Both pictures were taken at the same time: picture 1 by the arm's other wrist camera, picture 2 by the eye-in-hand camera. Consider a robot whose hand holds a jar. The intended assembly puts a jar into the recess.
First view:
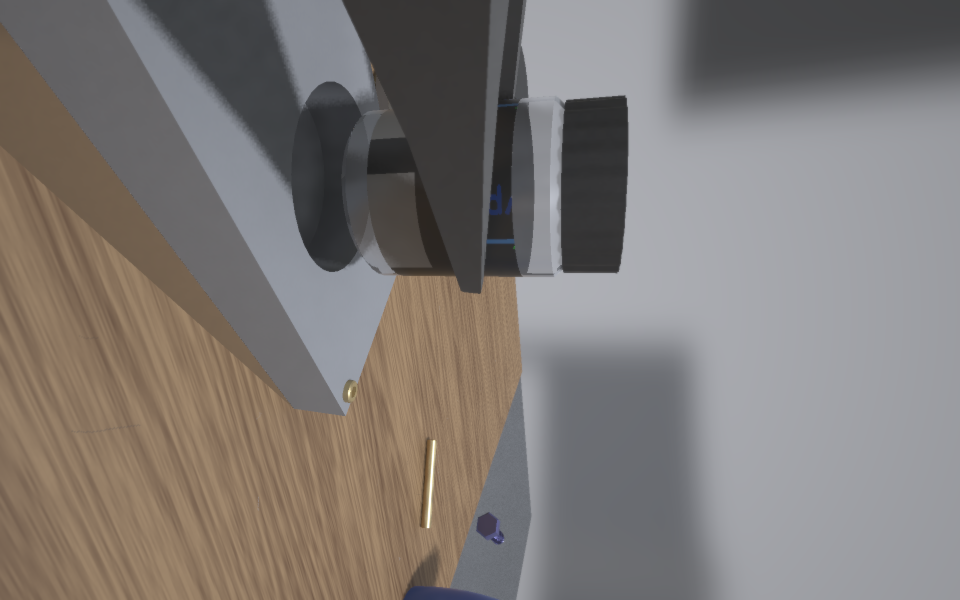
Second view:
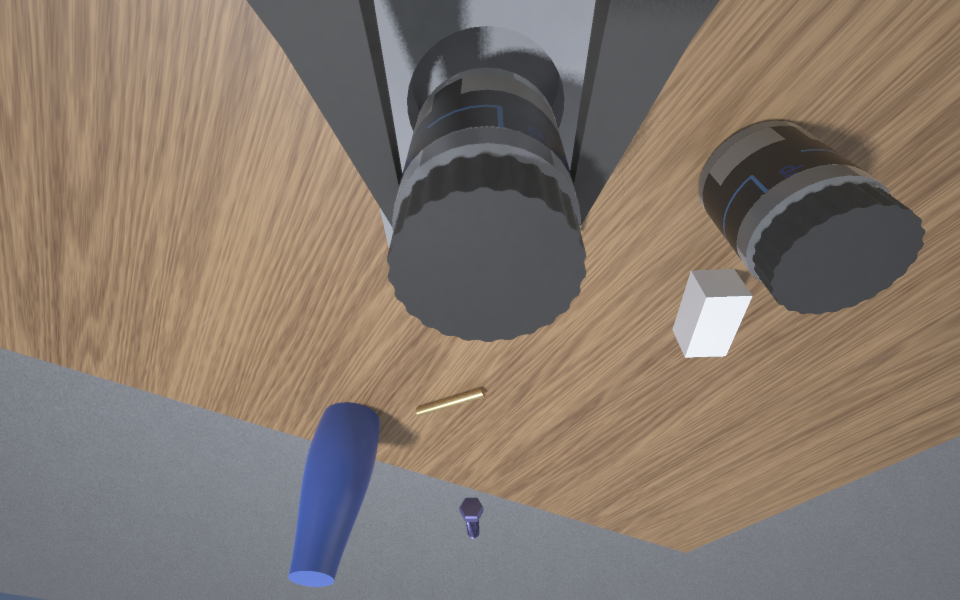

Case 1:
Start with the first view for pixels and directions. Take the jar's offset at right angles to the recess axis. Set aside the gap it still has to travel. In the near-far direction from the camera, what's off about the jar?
It's too far from the camera.
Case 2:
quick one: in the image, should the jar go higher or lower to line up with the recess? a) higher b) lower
a
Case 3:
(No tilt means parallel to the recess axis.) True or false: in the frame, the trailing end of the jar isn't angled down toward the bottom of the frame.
True
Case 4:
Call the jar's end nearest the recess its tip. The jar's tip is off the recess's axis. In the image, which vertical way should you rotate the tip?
Up
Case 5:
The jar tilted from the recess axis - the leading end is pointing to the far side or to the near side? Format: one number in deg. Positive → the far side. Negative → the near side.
6
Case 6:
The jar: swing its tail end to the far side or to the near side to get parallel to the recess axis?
Far side
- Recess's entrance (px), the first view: (339, 181)
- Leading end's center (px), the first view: (378, 196)
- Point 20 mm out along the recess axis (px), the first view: (417, 188)
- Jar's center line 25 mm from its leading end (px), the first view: (474, 193)
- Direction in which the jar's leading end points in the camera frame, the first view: [-0.97, -0.03, 0.23]
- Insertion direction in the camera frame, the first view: [-0.99, -0.11, 0.11]
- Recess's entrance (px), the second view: (485, 111)
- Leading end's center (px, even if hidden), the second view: (485, 141)
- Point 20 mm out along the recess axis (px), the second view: (485, 152)
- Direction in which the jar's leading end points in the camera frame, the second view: [0.01, -0.70, 0.71]
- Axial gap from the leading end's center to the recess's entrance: 9.3 mm
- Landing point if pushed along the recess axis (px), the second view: (485, 123)
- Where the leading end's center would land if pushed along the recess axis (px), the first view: (342, 193)
